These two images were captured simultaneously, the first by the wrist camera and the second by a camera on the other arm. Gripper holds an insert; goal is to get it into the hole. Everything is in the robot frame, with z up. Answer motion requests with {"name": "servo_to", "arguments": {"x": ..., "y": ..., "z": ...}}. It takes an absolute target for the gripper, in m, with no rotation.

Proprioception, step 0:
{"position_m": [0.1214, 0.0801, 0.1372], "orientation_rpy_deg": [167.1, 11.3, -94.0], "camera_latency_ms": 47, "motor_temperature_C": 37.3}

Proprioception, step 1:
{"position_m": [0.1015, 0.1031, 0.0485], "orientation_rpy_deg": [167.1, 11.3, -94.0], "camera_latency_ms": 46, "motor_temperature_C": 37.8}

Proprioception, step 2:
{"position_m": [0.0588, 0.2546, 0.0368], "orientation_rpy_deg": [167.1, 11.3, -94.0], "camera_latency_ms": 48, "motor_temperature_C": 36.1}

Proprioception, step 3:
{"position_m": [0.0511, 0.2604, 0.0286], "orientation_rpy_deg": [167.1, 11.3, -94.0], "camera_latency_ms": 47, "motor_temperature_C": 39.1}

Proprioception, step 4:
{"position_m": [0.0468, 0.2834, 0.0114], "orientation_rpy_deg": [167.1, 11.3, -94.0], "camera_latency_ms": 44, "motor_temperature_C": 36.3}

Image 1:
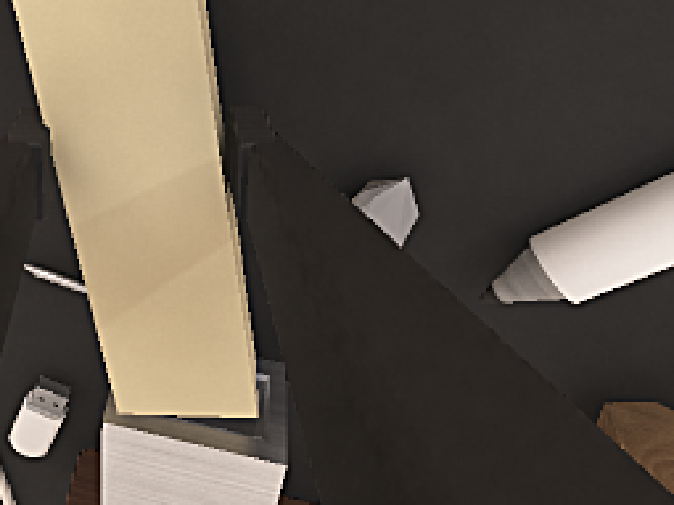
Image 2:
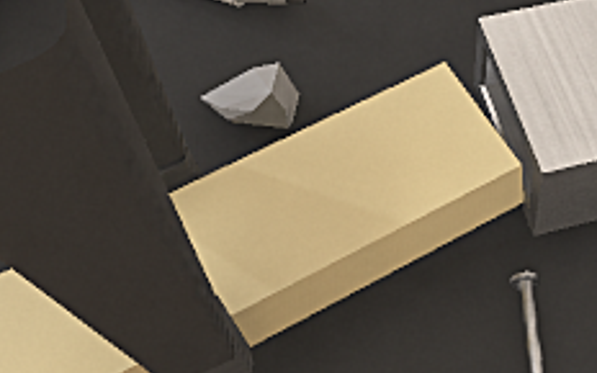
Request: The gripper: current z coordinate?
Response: 0.0114 m
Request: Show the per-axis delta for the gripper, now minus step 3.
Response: [-0.0043, 0.0230, -0.0172]
